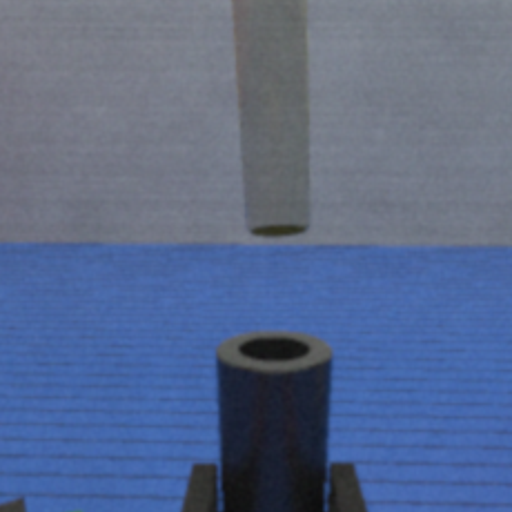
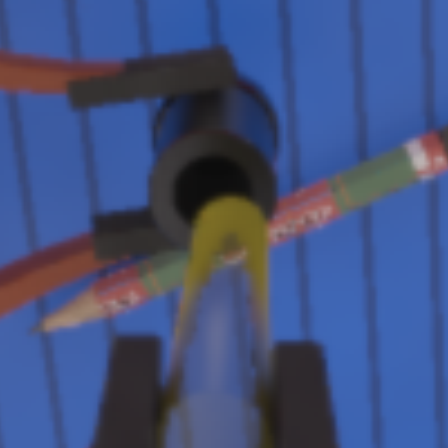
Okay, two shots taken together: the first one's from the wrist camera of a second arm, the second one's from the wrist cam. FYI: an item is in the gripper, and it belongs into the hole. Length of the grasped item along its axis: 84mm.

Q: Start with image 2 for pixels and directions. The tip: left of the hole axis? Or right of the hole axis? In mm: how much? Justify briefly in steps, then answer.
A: Tip at [231, 232], hole at [212, 194]
Gap along the axis ≈ 21.1 mm
Pushed straight in, it lands at [232, 195]
Its miss has a component of 20.1 px right
Scale that way ≈ 5.87 px/mm
Offset = 20.1 / 5.87 = 3.4 mm
Final answer: right, 3.4 mm
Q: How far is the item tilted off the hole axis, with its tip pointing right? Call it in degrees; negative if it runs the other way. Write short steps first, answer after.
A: Tip at [231, 232]
50 mm back along its center line: [222, 335]
If it were straight, that would be at [229, 353]
The difference has a component of 7.1 px left
At about 8.18 px/mm, that's 7.1 / 8.18 = 0.9 mm
Its back end leans asin(0.9 / 50) = 1° that way, so its tip points right
Final answer: 1
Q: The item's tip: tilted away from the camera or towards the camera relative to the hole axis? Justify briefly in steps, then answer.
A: If it were straight, the item would be seen about 17° from end-on
It's seen about 15° from end-on
Its back end leans 17 - 15 = 2° towards the camera, so its tip points away from the camera
Final answer: away
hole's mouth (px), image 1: [274, 348]
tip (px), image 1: [278, 230]
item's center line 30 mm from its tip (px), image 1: [270, 34]
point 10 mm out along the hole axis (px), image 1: [274, 296]
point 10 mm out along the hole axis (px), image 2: [211, 210]
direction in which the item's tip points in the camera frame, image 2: [0.03, -0.31, 0.95]
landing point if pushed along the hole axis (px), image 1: [277, 342]
